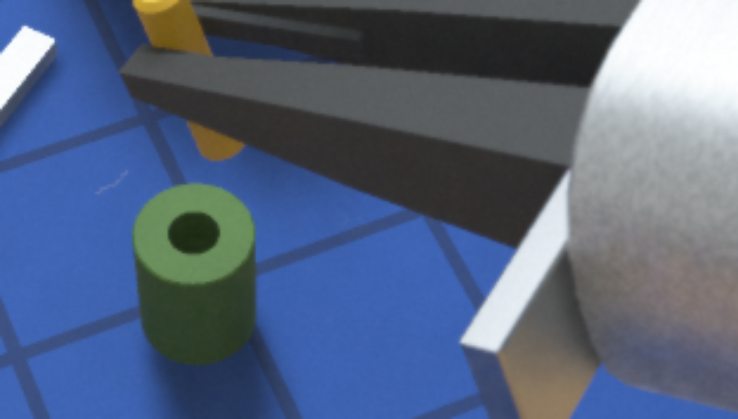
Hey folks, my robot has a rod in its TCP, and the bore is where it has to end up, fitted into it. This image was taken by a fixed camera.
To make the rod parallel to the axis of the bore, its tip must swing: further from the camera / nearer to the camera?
further
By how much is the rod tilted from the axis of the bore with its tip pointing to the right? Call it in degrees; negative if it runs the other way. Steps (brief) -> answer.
Tip at (224, 146)
30 mm back along its center line: (169, 19)
If it were straight, that would be at (220, 33)
The difference has a component of 51.1 px to the left
At about 6.41 px/mm, that's 51.1 / 6.41 = 8.0 mm
Its back end leans asin(8.0 / 30) = 15° that way, so its tip points to the right
=> 15
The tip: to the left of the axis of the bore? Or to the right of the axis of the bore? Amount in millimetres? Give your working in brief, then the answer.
Tip at (224, 146), bore at (193, 232)
Gap along the axis ≈ 32.5 mm
Pushed straight in, it lands at (228, 252)
Its miss has a component of 33.4 px to the right
Scale that way ≈ 5.52 px/mm
Offset = 33.4 / 5.52 = 6.1 mm
=> right, 6.1 mm
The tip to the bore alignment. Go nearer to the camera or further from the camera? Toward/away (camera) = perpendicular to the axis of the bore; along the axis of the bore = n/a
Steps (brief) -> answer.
Tip at (224, 146), bore at (193, 232)
Gap along the axis ≈ 32.5 mm
Pushed straight in, it lands at (228, 252)
Its miss has a component of 21.3 px nearer to the camera
Scale that way ≈ 4.61 px/mm
Offset = 21.3 / 4.61 = 4.6 mm
=> further
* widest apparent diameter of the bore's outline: 52 px
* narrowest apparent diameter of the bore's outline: 43 px
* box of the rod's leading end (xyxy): [207, 133, 241, 160]
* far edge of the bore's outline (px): (192, 211)
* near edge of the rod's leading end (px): (224, 159)
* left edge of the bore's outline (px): (167, 234)
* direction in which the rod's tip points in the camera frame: [0.26, 0.66, 0.70]
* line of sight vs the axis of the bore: 34 degrees
